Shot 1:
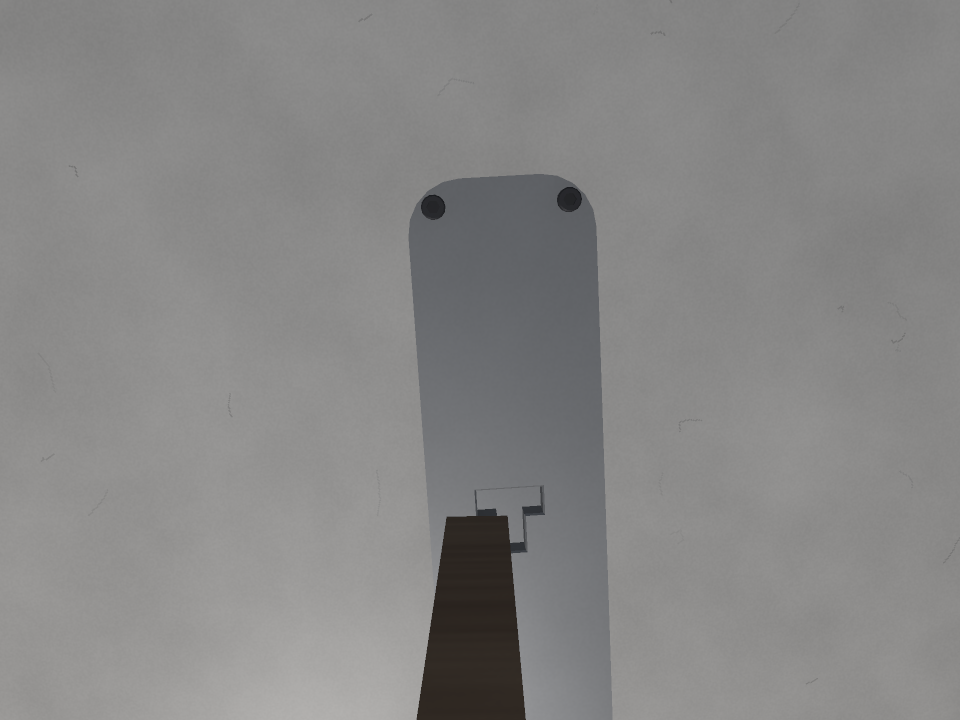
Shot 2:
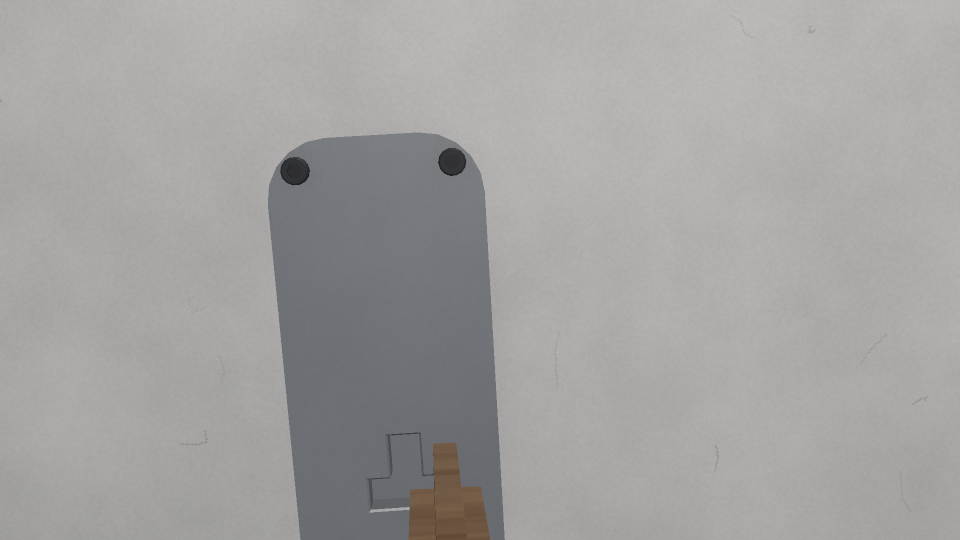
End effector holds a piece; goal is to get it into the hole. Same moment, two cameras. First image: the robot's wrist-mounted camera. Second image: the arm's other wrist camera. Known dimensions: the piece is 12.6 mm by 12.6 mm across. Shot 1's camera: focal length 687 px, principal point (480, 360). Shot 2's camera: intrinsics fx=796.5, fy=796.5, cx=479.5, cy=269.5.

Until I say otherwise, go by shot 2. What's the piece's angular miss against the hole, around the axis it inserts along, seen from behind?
2 degrees clockwise
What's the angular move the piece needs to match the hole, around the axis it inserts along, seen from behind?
2 degrees counterclockwise
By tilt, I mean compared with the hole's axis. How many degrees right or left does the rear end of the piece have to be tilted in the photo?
2° left.
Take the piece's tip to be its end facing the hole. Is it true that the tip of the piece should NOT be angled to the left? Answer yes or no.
yes
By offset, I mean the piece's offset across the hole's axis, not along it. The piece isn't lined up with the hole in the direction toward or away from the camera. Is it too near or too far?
Too near
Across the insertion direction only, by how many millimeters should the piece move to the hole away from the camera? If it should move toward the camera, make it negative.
+2.9 mm
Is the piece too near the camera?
Yes
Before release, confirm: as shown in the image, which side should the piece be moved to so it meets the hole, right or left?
Left
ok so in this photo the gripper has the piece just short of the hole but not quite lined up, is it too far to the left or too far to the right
too far to the right
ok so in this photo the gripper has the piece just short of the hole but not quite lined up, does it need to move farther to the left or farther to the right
farther to the left
